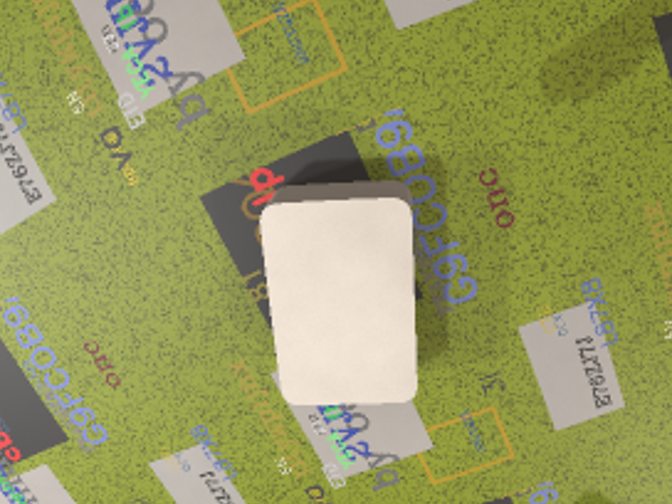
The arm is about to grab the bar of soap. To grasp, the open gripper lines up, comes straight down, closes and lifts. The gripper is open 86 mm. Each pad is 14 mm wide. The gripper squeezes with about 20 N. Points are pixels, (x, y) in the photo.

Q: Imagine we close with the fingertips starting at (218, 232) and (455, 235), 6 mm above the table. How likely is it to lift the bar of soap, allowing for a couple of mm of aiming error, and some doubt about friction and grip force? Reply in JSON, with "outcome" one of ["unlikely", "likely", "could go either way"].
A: {"outcome": "likely"}
